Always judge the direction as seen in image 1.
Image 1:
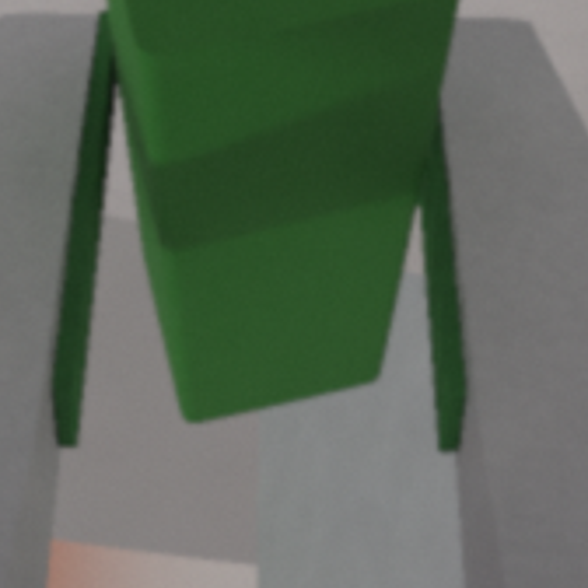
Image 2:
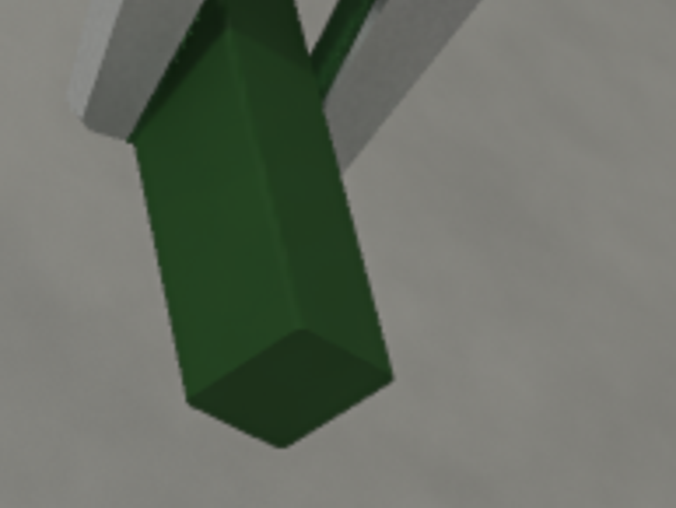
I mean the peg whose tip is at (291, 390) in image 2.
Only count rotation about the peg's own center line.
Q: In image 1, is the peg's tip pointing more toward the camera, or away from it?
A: away
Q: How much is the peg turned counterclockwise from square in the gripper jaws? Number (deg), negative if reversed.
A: 14.5
